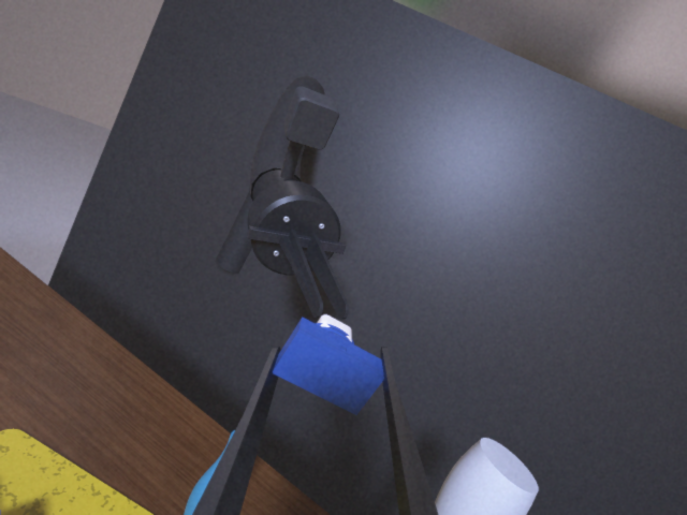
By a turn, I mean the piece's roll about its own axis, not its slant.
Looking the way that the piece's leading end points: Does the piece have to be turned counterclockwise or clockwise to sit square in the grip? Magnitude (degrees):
counterclockwise, 32°
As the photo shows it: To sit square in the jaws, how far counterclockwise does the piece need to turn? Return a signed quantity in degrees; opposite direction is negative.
32
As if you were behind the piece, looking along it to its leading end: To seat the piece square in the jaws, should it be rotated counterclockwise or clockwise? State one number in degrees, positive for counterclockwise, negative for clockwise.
32
